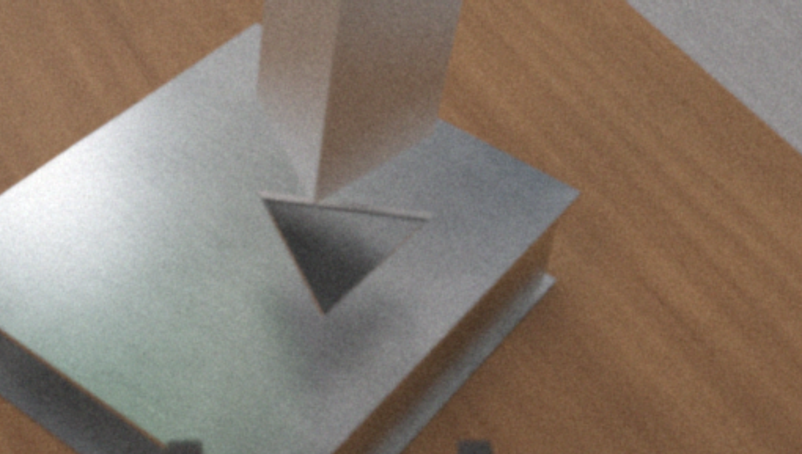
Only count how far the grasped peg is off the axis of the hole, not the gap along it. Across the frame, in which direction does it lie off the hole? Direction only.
left
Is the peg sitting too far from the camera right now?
No
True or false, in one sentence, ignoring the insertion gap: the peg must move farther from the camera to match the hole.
True, it must move farther from the camera.
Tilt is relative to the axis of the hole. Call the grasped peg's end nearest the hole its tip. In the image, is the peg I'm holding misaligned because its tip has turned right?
No
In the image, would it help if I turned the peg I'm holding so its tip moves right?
Yes
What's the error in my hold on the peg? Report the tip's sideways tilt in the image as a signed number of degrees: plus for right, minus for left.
-5°
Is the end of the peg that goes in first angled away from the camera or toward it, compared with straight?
toward
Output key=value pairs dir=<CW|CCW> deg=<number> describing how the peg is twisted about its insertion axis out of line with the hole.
dir=CW deg=4
